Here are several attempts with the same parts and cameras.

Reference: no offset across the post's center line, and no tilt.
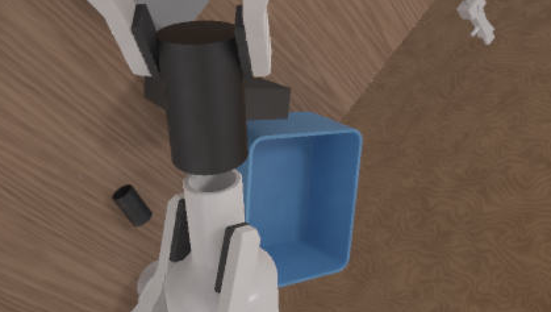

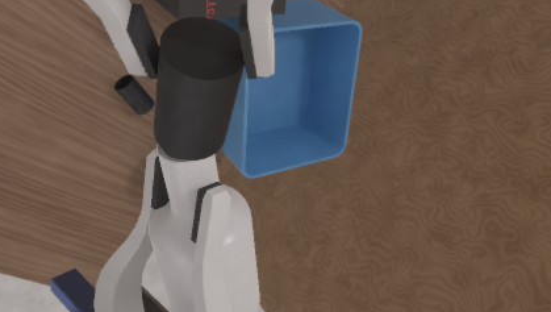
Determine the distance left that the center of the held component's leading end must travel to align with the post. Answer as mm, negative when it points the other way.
2
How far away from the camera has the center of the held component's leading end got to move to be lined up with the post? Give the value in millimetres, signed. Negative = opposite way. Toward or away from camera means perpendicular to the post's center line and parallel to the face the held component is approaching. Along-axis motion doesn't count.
1
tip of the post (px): (184, 143)
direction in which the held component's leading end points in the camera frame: [-0.27, 0.58, 0.77]
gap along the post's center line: 4 mm
